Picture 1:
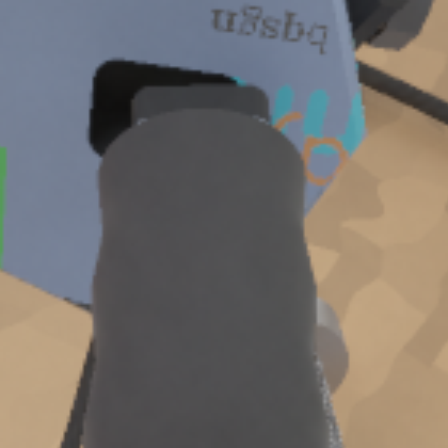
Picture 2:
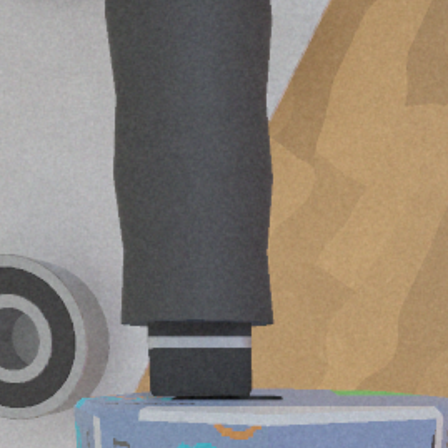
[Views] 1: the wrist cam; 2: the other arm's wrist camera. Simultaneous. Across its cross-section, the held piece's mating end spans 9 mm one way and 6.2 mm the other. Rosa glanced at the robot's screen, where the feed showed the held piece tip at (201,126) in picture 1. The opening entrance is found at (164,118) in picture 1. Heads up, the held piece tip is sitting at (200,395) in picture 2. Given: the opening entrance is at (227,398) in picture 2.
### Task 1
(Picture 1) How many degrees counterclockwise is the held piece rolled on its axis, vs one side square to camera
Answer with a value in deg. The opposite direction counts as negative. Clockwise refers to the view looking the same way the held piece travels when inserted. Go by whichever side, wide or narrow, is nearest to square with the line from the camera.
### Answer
0
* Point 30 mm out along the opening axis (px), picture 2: (222,14)
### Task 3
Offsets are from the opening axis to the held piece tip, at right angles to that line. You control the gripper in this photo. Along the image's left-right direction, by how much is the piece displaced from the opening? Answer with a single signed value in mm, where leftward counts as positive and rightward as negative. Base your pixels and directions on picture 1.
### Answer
-2 mm
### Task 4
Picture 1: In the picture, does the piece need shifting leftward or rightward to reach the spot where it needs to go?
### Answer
It needs shifting leftward.
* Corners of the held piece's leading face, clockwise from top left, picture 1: (135,86), (265,84), (263,164), (140,166)
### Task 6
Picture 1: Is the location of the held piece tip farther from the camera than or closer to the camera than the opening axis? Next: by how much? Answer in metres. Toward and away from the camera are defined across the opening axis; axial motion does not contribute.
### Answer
0.000 m
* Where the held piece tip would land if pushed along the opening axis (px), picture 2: (200,397)
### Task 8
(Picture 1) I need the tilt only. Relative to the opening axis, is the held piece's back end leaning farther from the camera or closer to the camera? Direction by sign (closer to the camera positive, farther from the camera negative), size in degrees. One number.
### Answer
-2
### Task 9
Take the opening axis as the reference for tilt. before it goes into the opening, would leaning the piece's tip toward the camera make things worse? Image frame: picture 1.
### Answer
yes
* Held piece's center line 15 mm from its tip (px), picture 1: (203,267)
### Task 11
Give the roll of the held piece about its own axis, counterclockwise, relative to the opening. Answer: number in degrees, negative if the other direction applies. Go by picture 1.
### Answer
9
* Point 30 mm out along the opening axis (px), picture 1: (159,417)
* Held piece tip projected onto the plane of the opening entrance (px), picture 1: (201,124)
